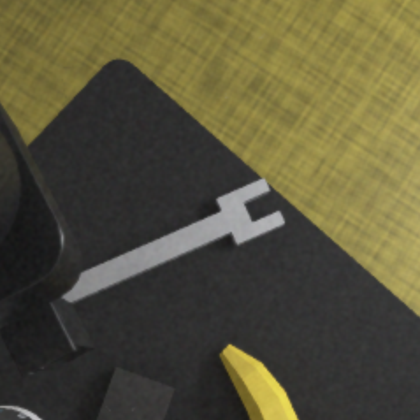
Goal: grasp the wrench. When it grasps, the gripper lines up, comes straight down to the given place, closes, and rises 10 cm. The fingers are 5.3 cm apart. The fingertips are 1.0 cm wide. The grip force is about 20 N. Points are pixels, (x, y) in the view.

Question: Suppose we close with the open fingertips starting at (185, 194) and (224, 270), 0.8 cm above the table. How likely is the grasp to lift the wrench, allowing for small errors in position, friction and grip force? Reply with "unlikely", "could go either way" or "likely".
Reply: could go either way
